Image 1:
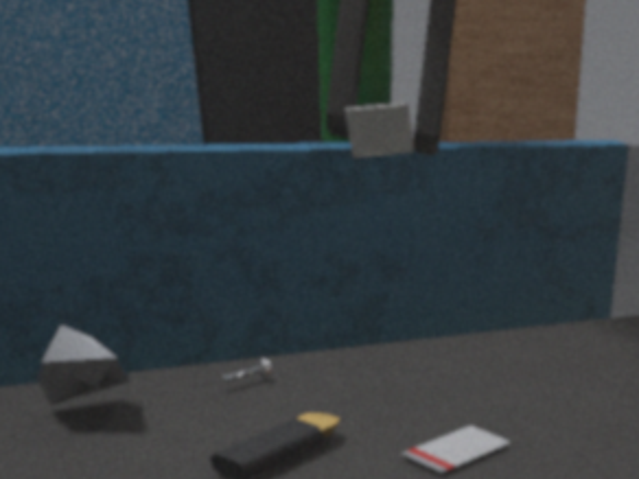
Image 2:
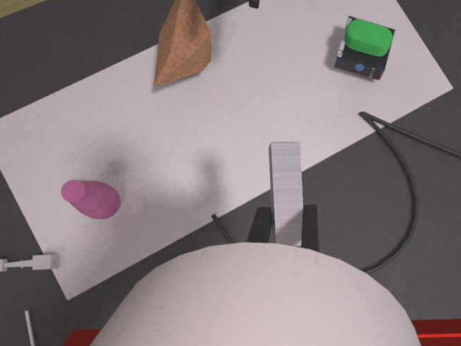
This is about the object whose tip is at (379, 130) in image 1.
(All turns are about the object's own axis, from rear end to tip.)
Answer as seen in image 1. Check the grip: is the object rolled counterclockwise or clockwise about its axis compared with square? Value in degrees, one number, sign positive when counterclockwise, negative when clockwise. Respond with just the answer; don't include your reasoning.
16
